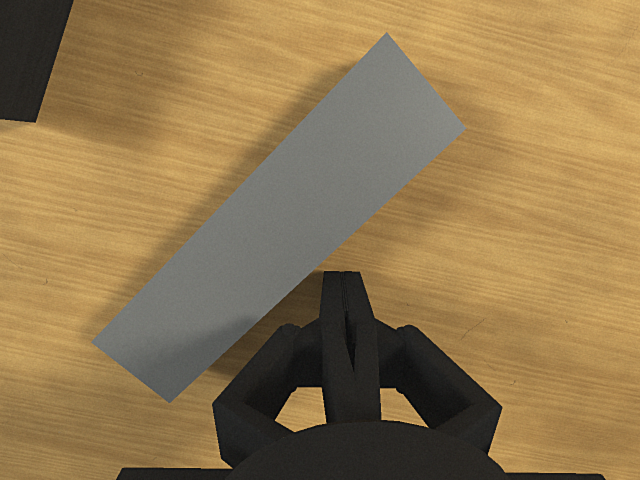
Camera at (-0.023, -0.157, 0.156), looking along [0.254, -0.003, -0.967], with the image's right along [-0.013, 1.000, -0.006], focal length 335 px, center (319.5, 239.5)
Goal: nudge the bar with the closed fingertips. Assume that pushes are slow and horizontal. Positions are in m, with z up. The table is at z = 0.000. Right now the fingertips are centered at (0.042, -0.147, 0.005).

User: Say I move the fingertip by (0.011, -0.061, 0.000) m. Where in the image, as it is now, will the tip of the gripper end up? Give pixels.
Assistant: (218, 309)

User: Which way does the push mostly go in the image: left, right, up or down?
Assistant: left

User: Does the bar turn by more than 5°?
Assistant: Yes.

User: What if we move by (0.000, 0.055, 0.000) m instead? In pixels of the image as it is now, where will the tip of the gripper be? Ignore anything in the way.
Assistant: (453, 291)

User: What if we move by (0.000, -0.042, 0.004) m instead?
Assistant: (254, 291)

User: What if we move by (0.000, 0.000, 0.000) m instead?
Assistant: (341, 289)
